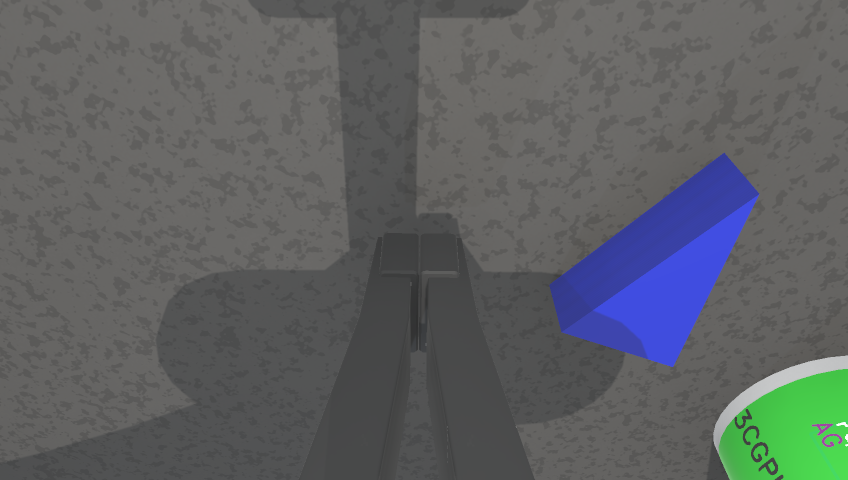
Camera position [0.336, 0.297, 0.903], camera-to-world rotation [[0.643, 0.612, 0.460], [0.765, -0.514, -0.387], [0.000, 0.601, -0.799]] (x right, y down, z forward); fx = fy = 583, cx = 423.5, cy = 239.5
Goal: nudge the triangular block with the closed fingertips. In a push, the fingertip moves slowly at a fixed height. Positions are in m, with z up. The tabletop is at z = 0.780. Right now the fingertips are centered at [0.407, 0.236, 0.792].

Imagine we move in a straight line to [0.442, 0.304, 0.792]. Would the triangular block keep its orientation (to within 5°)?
No
